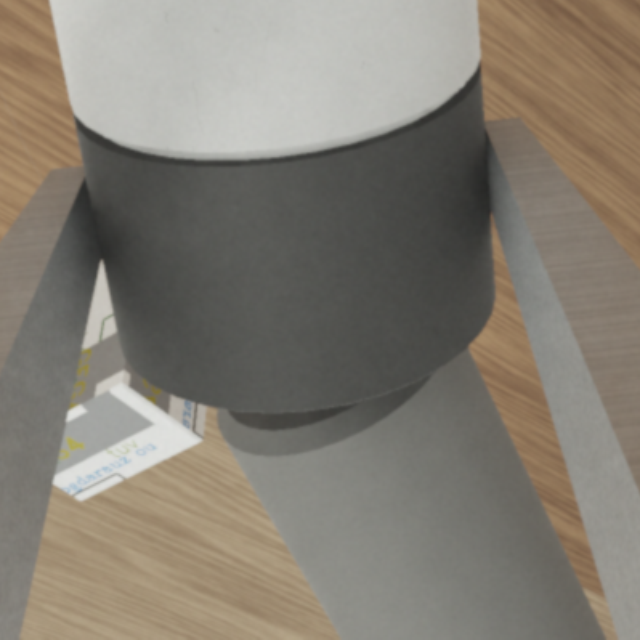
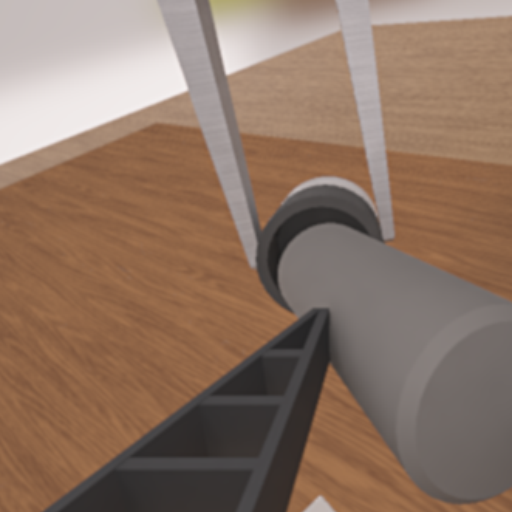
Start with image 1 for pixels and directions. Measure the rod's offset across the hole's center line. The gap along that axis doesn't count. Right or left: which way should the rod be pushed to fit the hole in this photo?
It should be pushed to the left.
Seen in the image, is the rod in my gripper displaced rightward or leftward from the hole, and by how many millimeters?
Rightward, 1.5 mm
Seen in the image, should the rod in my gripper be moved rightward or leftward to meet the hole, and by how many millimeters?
Leftward, 1.5 mm
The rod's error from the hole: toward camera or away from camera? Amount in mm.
Away from camera, 1.9 mm.
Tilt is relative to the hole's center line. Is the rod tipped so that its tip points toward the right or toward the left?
Its tip points toward the left.
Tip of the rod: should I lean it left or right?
Right.
